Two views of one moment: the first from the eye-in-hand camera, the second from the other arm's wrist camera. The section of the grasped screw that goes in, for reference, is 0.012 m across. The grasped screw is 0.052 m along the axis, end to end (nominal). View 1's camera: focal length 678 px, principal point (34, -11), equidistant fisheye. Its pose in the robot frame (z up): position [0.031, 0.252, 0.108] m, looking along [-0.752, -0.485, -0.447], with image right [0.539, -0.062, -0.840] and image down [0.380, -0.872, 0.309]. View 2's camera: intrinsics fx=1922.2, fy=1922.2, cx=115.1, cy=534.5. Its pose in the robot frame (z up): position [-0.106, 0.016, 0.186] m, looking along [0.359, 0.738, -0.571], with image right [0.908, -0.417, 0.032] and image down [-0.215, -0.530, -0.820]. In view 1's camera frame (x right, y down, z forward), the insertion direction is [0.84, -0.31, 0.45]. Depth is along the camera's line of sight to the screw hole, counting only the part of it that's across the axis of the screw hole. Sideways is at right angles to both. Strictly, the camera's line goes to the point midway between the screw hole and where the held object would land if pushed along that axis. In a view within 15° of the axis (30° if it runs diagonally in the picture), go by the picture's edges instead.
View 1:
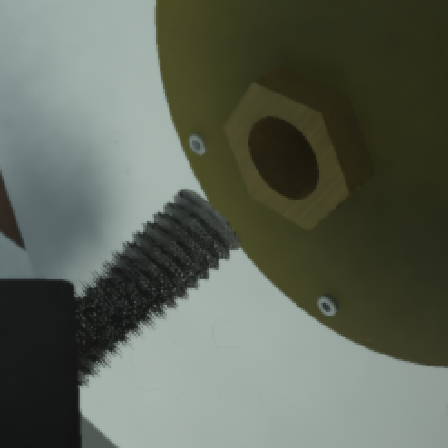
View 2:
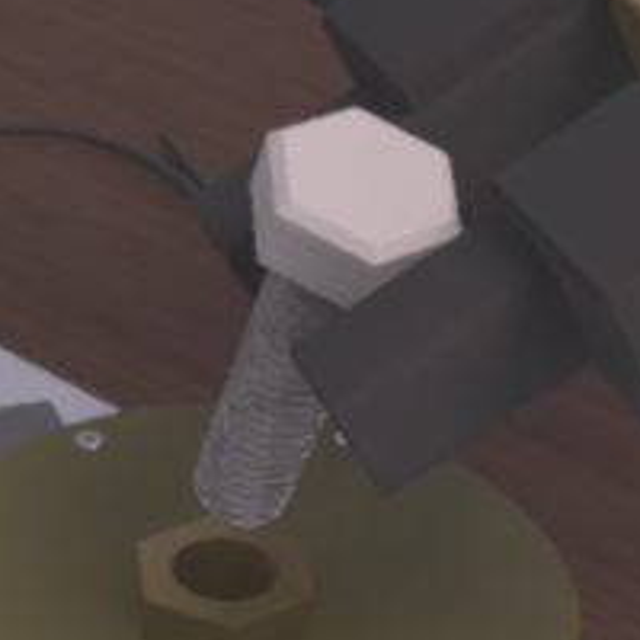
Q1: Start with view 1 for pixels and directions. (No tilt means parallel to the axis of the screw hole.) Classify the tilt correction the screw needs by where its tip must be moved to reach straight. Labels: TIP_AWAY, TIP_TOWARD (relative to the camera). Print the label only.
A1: TIP_AWAY
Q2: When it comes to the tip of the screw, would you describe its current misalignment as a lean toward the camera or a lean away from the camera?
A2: Toward
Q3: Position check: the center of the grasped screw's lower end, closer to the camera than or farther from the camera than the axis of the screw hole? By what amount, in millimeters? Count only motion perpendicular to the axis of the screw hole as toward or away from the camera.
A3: 2 mm farther
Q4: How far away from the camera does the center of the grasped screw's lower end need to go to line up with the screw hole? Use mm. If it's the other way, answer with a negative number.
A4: -2
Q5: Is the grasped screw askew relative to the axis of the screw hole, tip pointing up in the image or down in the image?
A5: up
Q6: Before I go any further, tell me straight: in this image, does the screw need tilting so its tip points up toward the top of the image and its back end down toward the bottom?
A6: No
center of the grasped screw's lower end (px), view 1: (211, 217)
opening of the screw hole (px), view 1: (282, 158)
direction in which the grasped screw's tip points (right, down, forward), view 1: [0.76, -0.61, 0.24]
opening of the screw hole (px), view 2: (224, 569)
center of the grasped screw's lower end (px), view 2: (240, 488)
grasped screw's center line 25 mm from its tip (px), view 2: (294, 353)
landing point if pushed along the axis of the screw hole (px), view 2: (232, 581)
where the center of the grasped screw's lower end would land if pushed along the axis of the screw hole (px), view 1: (278, 171)
